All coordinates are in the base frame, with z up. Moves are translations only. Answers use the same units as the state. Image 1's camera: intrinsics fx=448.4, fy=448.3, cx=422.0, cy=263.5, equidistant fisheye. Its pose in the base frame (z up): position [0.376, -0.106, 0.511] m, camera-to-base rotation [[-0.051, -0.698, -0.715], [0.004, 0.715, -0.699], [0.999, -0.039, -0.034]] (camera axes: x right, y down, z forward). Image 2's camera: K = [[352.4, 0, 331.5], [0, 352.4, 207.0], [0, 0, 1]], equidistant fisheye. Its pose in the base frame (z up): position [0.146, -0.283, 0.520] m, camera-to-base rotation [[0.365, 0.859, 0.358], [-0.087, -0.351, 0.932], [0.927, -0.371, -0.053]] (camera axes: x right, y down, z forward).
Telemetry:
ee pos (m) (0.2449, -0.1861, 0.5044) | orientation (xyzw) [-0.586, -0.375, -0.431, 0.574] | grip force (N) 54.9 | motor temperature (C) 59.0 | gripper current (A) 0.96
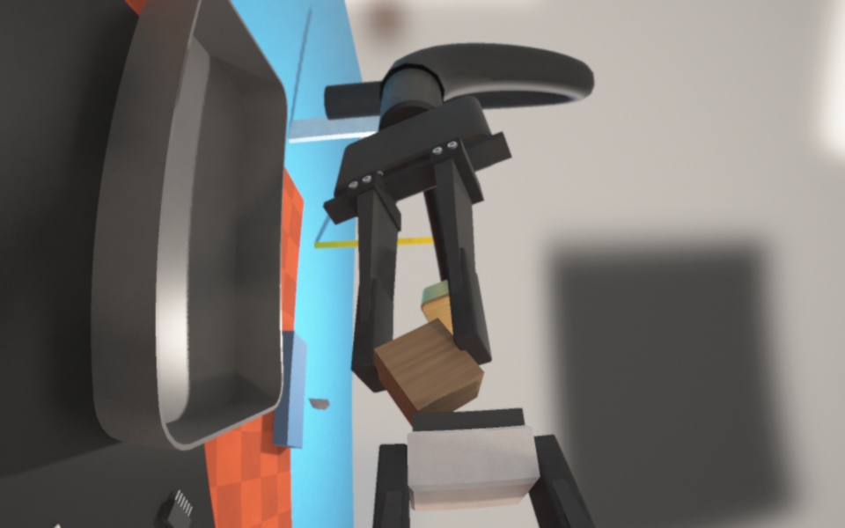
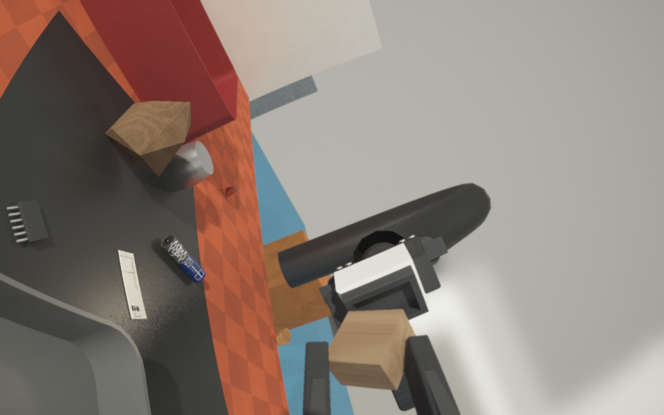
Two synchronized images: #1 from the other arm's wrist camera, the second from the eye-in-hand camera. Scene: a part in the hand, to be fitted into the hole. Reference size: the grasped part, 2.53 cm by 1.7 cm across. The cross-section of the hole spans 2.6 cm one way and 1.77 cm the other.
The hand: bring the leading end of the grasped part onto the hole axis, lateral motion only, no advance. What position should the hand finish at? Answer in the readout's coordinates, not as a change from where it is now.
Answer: (0.2445, -0.1862, 0.5085)

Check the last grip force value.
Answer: 54.9 N
